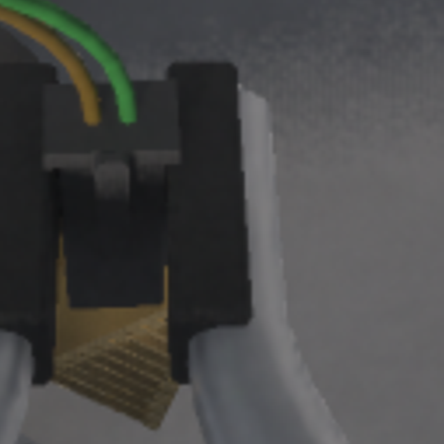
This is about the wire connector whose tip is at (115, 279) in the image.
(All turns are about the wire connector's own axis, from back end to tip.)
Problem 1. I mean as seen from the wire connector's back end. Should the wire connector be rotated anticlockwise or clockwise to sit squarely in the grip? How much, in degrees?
1.9° clockwise
